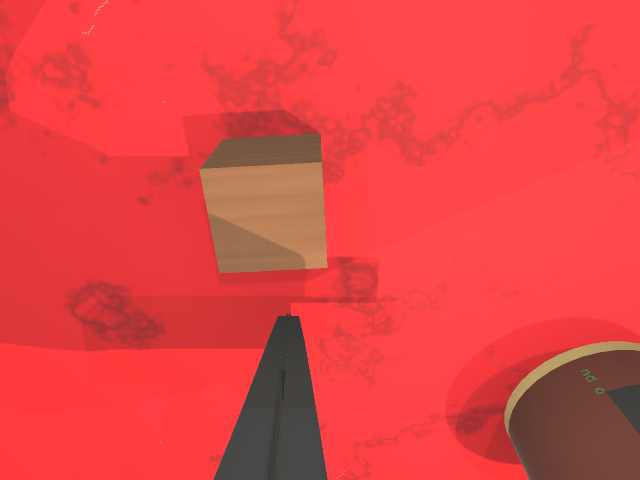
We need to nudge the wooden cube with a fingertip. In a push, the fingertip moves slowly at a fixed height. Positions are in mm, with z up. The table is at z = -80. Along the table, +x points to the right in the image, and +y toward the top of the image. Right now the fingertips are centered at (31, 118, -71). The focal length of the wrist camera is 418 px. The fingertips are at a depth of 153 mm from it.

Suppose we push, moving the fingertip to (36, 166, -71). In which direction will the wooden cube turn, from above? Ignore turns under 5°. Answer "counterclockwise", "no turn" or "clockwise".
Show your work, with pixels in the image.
The push goes from (289, 329) to (301, 209).
In the image, it goes mostly up.
The center of mass is at (272, 199). Projected to the push's height, it's at (274, 192).
The push's line passes right of the center of mass.
Pushing up, right of the center of mass, turns it counterclockwise.
Answer: counterclockwise
